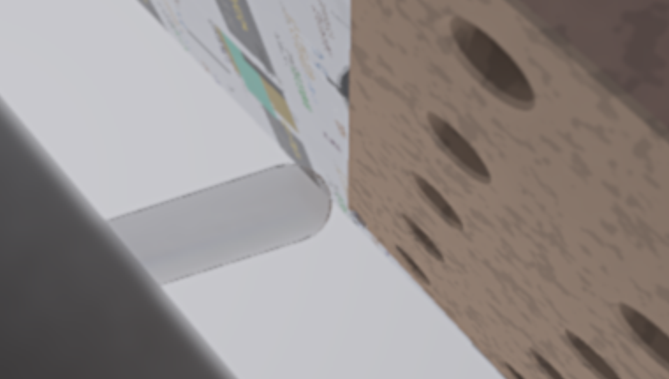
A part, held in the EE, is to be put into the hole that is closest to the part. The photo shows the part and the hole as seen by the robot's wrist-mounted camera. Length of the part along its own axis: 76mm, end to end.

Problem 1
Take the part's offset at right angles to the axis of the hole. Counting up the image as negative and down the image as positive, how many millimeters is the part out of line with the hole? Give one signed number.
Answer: -6 mm

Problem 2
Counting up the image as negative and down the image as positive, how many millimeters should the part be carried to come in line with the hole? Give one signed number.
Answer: +6 mm

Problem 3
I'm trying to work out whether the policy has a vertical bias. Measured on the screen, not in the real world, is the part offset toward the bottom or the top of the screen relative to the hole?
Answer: Top

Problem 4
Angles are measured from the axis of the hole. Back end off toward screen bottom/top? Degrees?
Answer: Toward screen top, 20°

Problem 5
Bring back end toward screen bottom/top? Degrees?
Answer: Toward screen bottom, 20°

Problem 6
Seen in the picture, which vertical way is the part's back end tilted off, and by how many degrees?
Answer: Up, 20°

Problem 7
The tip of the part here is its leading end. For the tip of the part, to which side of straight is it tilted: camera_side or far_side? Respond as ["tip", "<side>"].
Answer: ["tip", "far_side"]

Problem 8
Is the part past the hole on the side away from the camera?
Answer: No

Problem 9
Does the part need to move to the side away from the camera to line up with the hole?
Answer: Yes
